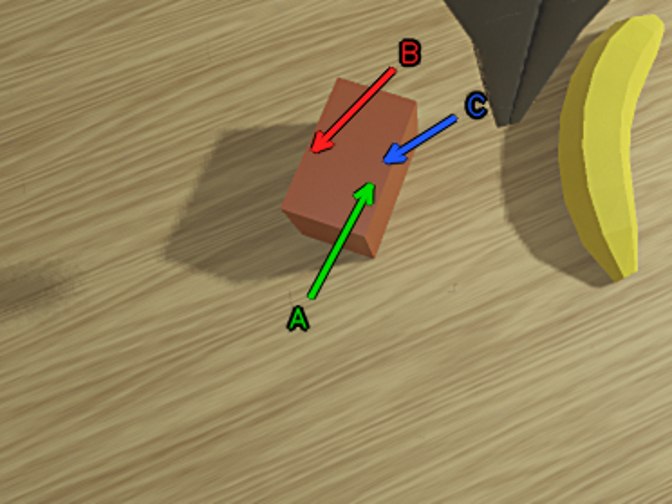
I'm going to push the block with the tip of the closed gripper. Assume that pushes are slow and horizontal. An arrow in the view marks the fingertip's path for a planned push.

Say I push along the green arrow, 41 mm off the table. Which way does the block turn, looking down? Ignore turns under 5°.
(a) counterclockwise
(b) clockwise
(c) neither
a
